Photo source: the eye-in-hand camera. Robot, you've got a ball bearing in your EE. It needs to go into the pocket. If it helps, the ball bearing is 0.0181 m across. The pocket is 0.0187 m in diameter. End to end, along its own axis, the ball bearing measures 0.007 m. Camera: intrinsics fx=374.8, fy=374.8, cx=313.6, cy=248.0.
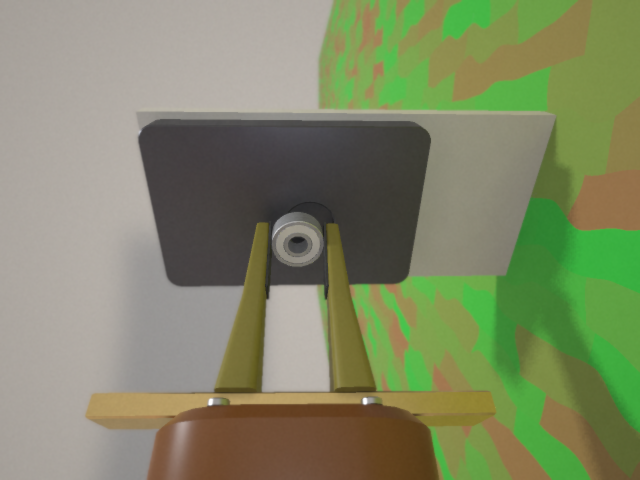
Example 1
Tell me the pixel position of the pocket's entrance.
(309, 226)
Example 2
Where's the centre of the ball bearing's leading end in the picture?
(297, 235)
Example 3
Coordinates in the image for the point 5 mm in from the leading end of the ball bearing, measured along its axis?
(297, 242)
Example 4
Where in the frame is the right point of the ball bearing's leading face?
(322, 233)
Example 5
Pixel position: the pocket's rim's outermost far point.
(310, 248)
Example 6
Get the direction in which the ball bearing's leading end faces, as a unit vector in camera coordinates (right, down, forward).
[-0.07, -0.51, 0.85]
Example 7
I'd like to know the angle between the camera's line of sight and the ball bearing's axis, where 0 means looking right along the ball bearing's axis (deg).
29.0°
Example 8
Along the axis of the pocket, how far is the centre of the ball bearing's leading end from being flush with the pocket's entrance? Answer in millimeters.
8.2 mm
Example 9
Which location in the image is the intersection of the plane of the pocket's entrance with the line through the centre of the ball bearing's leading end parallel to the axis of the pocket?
(297, 224)
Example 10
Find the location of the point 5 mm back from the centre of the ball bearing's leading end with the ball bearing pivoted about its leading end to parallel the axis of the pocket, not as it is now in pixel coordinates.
(297, 241)
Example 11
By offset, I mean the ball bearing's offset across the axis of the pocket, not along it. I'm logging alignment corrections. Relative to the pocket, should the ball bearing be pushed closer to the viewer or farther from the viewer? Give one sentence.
It should be pushed farther from the viewer.
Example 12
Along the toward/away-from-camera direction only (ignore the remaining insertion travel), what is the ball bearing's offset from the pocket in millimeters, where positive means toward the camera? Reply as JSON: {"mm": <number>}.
{"mm": 1.0}
